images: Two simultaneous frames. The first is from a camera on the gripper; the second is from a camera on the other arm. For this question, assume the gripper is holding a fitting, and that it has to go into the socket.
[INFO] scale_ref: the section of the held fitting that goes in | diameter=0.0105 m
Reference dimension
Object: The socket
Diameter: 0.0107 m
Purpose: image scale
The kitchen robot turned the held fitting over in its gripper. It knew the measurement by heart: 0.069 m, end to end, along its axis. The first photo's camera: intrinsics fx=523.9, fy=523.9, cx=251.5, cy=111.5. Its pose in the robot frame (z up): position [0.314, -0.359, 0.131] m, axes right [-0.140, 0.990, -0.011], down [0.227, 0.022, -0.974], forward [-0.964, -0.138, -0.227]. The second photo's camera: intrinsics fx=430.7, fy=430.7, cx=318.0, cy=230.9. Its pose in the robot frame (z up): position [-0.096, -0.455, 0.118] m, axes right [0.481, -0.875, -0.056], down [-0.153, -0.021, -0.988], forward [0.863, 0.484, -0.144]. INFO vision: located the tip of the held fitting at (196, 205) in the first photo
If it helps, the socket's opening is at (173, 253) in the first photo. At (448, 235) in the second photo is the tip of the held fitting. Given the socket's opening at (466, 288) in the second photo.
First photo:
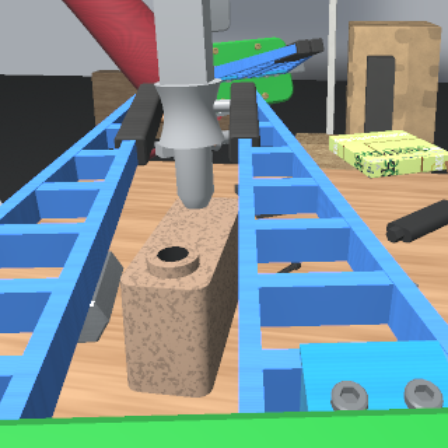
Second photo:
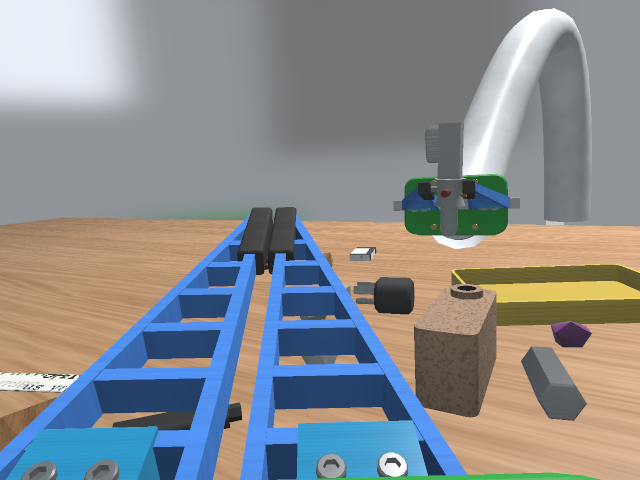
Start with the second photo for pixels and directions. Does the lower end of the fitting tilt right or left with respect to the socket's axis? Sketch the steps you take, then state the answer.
Lower end at (448, 235)
50 mm back along its center line: (450, 154)
If it were straight, that would be at (447, 154)
The difference has a component of 3.0 px right
At about 1.72 px/mm, that's 3.0 / 1.72 = 1.7 mm
Its top leans asin(1.7 / 50) = 2° that way, so its lower end points left
Final answer: Left
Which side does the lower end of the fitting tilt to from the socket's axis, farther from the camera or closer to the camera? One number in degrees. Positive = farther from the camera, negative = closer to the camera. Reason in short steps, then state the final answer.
If it were straight, the fitting would be seen about 81° from end-on
It's seen about 78° from end-on
Its top leans 81 - 78 = 3° closer to the camera, so its lower end points farther from the camera
Final answer: 3
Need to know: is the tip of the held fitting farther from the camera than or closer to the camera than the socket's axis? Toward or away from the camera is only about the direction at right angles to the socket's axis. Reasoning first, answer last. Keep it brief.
The second photo: lower end at (448, 235), socket at (466, 288)
The first photo: lower end at (196, 205), socket at (173, 253)
Let g be the gap along the axis, d the offset away from the second photo's camera, and s the offset to the right in the second photo
s ≈ -10.1 mm
In the second photo it looks 32.6 mm out along the axis: 0.96 g + 0.28 d + 0.01 s = 32.6
In the first photo it looks 12.9 mm out along the axis: 0.88 g - 0.46 d + 0.05 s = 12.9
Solving: g = 27.3 mm, d = 23.1 mm
Final answer: Farther
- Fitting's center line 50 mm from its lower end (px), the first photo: (184, 29)
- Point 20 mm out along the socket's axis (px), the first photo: (170, 199)
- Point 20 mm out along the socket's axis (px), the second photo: (466, 254)
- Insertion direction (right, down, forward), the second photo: [0.06, 0.99, 0.14]
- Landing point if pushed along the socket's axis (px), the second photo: (449, 277)
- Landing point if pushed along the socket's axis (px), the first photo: (199, 290)
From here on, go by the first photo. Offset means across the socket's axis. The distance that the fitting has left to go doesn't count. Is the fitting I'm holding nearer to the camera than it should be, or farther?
It's nearer than it should be.
